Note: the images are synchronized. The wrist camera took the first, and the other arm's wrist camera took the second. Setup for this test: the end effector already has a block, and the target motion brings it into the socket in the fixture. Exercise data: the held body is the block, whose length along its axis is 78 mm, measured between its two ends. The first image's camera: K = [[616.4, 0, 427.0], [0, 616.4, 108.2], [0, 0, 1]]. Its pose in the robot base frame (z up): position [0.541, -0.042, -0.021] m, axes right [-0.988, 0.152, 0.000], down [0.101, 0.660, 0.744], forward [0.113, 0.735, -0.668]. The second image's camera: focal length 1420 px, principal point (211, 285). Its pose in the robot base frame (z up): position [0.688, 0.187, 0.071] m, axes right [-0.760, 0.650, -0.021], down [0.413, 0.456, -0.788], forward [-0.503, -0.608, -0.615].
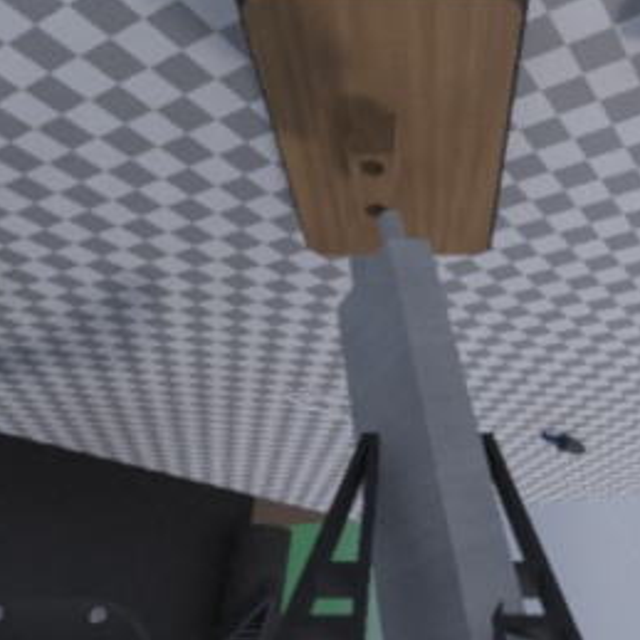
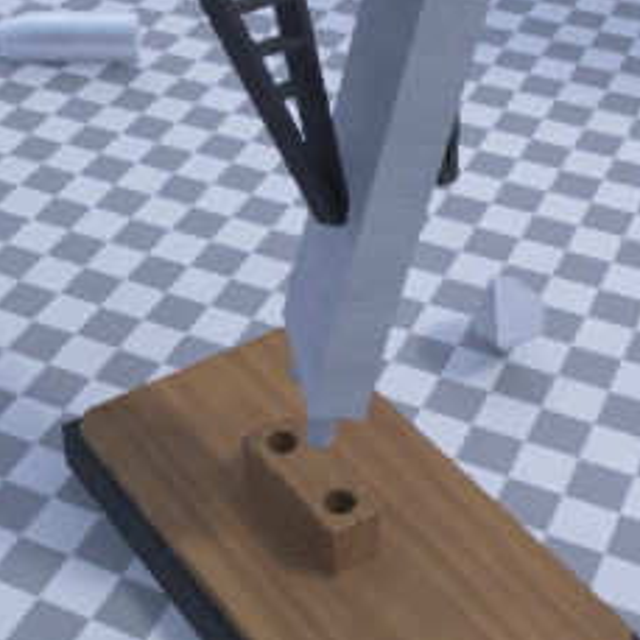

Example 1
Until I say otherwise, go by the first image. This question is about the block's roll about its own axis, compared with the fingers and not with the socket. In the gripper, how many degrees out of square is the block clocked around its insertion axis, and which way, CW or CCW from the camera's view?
26° CW

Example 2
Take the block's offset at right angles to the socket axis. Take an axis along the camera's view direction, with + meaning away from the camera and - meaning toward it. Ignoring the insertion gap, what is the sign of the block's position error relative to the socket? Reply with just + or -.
-

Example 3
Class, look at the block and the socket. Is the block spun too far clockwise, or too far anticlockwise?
clockwise

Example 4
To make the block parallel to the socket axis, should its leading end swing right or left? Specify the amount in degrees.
right, 13°

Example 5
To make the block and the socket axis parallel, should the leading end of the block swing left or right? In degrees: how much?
right, 13°

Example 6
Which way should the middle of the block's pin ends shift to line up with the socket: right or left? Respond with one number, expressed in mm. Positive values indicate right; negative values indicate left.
-0.4

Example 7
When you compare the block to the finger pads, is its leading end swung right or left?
left

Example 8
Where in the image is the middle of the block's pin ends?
(372, 235)

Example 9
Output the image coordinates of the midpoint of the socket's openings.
(373, 191)

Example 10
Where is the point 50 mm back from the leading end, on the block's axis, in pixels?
(427, 518)

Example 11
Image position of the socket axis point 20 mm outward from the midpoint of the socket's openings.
(367, 274)

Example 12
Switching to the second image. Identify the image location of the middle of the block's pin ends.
(308, 409)

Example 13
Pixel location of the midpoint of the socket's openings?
(309, 470)

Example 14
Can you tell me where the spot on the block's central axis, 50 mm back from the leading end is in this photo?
(384, 134)

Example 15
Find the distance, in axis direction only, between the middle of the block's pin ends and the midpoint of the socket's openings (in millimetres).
12.1 mm

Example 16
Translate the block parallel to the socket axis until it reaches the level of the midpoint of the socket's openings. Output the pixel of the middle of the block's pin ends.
(307, 462)

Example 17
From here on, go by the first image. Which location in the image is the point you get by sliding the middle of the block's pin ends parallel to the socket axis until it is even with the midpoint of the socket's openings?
(375, 187)
